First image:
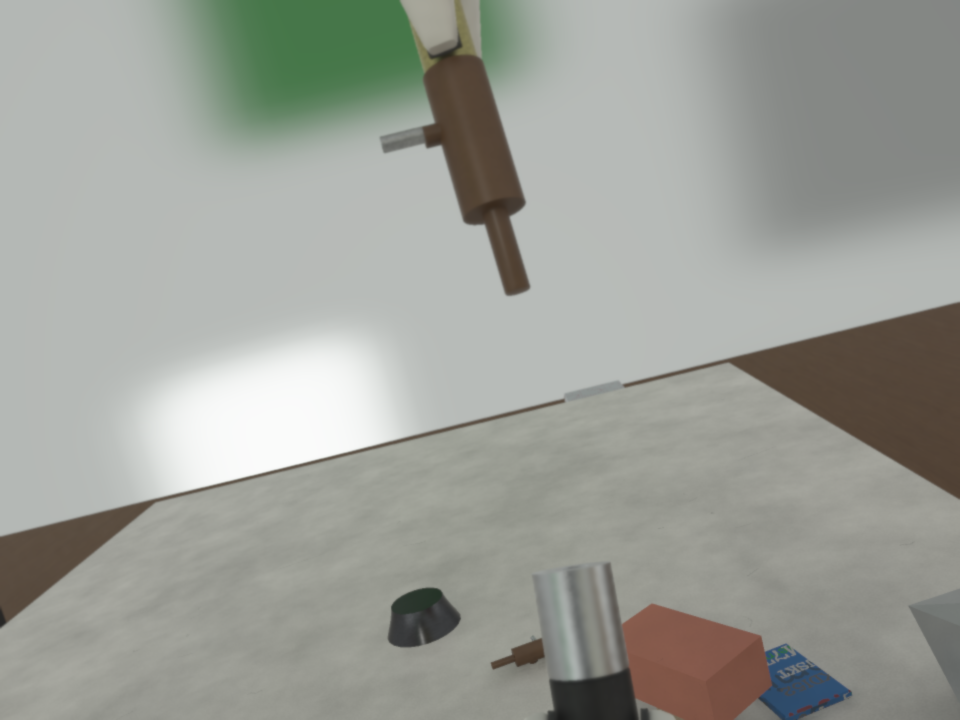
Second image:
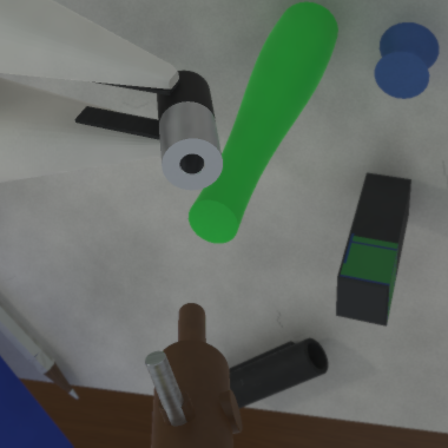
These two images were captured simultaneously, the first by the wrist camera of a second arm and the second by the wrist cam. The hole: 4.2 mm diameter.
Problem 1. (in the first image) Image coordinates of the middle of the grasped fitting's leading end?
(518, 291)

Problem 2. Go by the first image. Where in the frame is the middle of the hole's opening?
(570, 567)

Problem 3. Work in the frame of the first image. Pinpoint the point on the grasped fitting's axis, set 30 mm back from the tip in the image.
(462, 103)

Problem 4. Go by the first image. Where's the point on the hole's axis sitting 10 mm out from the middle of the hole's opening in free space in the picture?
(558, 494)

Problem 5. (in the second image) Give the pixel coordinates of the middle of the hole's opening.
(192, 164)

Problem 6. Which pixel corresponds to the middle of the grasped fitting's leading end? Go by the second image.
(191, 313)

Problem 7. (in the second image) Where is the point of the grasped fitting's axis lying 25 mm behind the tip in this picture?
(192, 440)

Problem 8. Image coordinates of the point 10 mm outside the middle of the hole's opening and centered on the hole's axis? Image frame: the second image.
(196, 196)

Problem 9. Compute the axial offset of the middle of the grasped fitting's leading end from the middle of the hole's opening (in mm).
39.2 mm

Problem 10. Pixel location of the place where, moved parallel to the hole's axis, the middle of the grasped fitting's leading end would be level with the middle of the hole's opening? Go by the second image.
(176, 163)

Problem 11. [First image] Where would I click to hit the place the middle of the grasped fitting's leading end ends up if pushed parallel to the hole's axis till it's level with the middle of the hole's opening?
(565, 569)

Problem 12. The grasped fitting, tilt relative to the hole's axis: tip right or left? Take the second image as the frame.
Right

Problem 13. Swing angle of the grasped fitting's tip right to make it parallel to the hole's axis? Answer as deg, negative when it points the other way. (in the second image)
-3

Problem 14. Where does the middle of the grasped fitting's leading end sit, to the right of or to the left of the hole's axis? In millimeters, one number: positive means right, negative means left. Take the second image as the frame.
-2.7

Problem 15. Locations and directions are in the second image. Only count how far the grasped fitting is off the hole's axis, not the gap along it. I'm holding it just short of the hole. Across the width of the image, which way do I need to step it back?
To the right.

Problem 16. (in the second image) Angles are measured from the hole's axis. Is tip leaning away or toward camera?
away

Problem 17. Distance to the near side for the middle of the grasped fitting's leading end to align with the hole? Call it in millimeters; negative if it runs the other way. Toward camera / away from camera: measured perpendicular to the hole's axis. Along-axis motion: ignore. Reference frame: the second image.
-0.5

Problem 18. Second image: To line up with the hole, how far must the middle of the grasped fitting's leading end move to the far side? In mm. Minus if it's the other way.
0.5

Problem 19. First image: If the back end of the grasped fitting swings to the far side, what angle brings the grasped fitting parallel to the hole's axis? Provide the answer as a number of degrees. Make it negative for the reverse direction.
3
